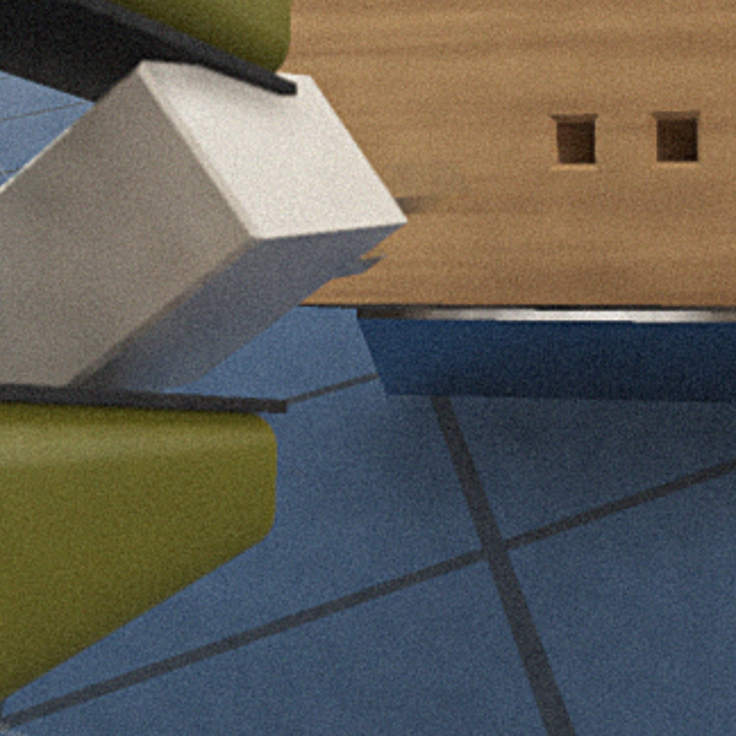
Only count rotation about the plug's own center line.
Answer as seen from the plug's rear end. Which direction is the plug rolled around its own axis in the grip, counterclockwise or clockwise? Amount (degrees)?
32 degrees counterclockwise

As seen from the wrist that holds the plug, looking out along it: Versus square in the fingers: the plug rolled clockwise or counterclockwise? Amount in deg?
32 degrees counterclockwise

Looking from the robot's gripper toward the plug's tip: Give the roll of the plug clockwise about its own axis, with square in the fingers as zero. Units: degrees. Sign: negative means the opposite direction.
-32

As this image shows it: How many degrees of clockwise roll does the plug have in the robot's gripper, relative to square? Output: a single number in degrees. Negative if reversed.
-32
